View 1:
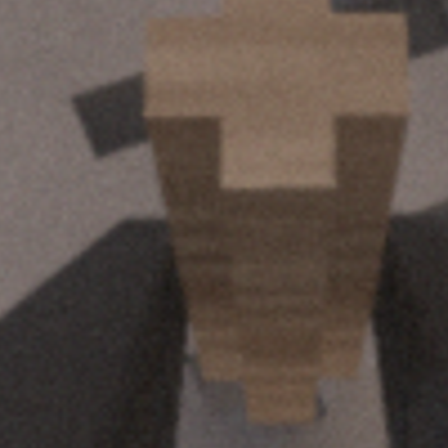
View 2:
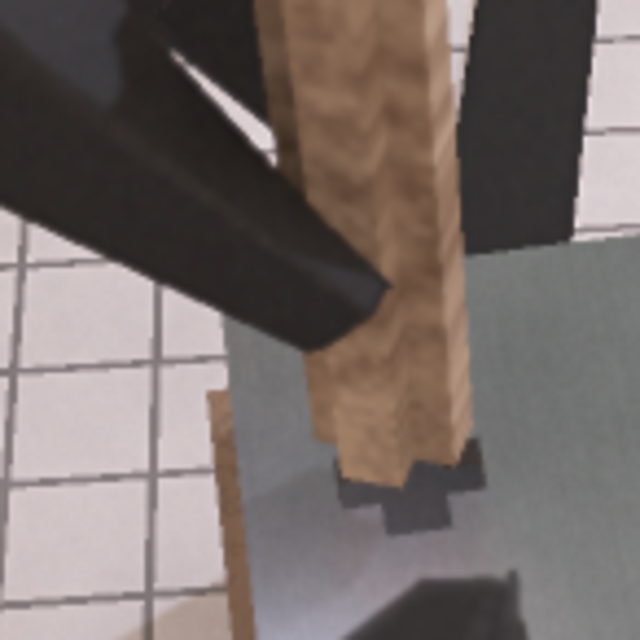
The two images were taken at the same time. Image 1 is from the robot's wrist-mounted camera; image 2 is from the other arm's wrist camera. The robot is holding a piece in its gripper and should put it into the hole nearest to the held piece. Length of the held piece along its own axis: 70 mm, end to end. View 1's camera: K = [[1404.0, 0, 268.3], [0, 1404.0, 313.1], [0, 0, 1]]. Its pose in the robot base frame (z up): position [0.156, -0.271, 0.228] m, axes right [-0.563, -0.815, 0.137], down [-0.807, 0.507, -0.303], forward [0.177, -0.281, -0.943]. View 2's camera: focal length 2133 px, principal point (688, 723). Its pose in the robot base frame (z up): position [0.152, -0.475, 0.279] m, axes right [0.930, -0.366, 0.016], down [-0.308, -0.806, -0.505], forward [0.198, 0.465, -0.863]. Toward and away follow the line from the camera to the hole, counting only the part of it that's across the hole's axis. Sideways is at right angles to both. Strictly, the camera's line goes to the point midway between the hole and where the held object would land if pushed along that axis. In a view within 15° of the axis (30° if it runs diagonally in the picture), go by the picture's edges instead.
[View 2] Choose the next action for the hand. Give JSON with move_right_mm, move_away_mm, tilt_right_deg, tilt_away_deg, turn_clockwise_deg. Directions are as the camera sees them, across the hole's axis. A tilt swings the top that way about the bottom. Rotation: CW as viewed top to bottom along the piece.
{"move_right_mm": 1.2, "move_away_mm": 0.0, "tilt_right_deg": -3, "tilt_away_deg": -8, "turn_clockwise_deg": -24}
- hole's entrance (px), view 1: (266, 359)
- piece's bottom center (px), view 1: (280, 348)
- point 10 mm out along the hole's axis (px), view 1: (278, 334)
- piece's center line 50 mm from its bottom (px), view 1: (278, 180)
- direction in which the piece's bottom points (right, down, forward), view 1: [0.01, 0.29, 0.96]
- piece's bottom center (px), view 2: (393, 432)
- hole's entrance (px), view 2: (410, 473)
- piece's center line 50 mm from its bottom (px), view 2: (358, 71)
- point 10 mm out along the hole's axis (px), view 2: (402, 422)
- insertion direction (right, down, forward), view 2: [-0.02, 0.51, 0.86]
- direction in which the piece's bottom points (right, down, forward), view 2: [-0.04, 0.63, 0.78]
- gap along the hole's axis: 8.2 mm
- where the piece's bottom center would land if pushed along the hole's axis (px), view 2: (400, 474)
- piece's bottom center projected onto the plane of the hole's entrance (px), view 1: (270, 367)
